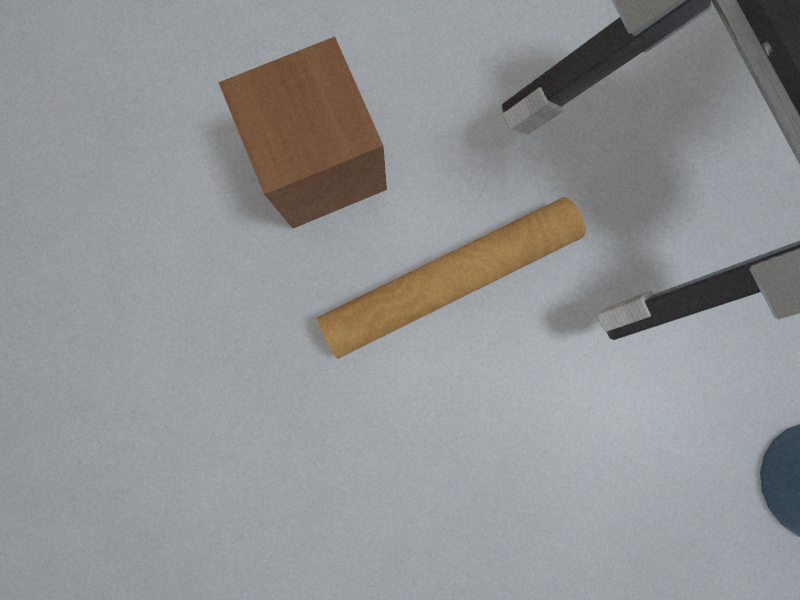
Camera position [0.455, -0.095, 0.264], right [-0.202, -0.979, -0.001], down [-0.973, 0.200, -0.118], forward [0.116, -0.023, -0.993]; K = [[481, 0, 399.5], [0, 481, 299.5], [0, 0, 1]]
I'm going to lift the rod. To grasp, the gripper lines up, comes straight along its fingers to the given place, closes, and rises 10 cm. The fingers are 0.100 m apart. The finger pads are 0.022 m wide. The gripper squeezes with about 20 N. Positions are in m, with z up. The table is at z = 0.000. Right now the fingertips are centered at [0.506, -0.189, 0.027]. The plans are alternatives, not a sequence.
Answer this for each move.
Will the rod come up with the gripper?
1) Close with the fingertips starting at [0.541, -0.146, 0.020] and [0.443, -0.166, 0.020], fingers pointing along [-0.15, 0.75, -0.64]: Yes
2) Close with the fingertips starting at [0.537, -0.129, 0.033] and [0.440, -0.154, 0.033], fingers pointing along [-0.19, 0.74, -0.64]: No
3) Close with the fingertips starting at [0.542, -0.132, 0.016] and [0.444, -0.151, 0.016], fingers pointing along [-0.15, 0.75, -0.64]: Yes
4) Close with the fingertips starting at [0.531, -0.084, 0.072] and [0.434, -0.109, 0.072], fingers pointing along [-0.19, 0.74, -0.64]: No
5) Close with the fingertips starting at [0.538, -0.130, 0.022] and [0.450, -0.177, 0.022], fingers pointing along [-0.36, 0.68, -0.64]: Yes
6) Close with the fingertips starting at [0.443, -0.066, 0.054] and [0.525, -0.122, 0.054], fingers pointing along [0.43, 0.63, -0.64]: No
